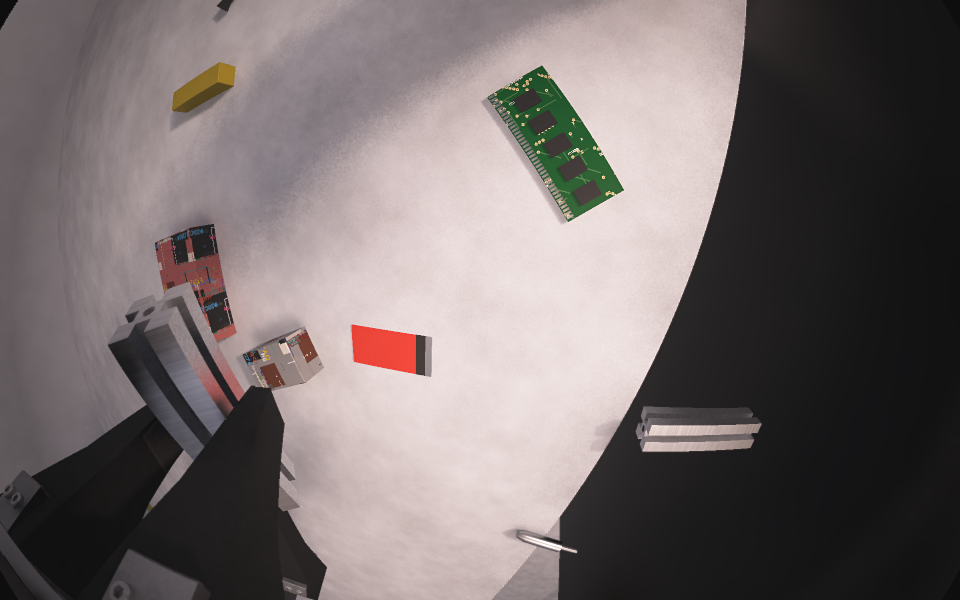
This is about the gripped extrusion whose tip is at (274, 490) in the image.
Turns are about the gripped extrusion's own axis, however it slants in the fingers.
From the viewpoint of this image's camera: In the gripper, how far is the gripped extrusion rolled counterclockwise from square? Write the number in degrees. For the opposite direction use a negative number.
22
